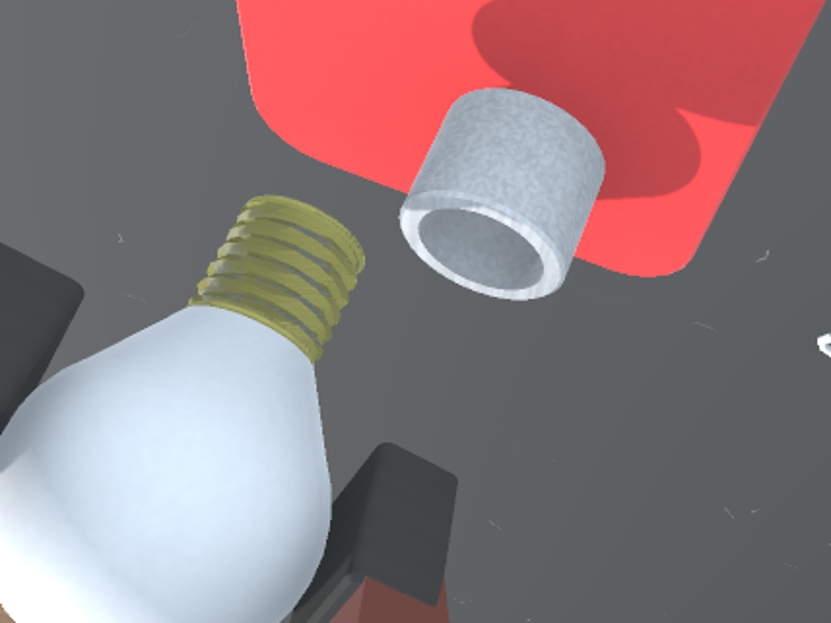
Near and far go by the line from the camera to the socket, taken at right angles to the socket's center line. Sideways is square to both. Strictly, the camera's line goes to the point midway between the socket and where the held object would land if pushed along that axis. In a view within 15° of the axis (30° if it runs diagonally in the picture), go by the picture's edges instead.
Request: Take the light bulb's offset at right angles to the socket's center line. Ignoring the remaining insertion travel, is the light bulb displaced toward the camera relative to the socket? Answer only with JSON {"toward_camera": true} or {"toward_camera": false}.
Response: {"toward_camera": true}

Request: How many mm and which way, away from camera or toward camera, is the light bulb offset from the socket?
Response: 1.1 mm toward the camera.

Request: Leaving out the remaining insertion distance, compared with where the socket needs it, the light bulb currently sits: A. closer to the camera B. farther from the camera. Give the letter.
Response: A

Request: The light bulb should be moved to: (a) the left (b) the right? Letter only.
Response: b

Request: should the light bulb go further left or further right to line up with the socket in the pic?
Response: further right

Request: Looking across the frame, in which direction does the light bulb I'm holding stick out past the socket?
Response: To the left.
